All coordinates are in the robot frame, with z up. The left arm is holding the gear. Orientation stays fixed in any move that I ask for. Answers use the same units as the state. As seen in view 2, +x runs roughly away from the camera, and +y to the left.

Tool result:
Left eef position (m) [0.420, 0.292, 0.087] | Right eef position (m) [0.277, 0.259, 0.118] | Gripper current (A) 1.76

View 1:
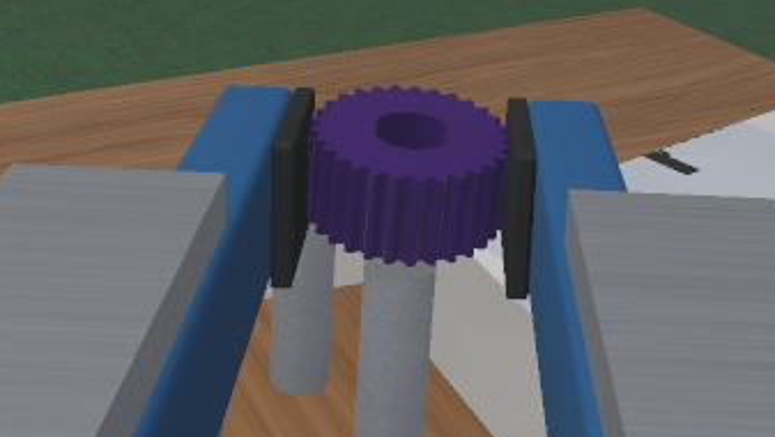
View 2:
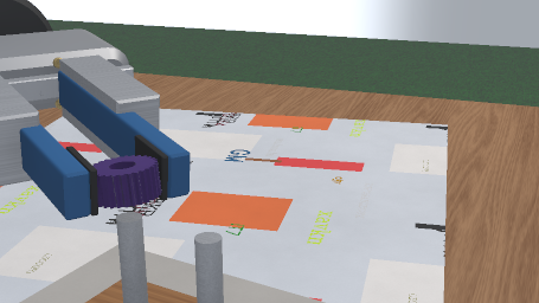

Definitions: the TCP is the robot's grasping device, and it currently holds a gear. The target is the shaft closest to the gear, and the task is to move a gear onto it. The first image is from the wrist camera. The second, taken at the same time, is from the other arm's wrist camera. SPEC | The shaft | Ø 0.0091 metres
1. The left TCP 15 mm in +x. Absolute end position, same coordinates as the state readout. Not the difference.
[0.435, 0.292, 0.087]
